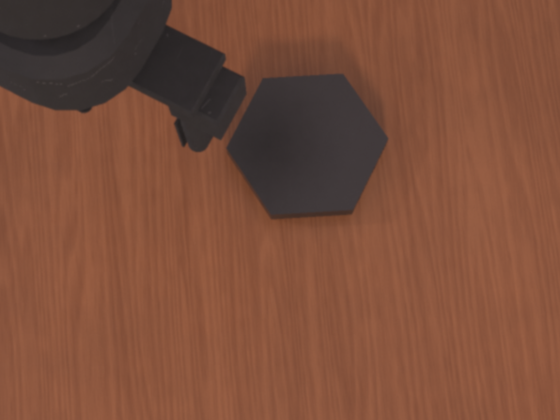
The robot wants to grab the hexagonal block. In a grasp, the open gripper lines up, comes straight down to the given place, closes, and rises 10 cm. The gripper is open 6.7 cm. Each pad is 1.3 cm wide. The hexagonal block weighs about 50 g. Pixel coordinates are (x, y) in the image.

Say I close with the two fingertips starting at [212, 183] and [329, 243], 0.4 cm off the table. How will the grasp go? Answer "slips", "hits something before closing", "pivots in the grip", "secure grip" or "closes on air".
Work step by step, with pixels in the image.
Way in: clear.
The fingers overlap it by 0.9 cm from their tips.
They meet a corner or a slope.
That's too steep for friction to hold.
Answer: slips
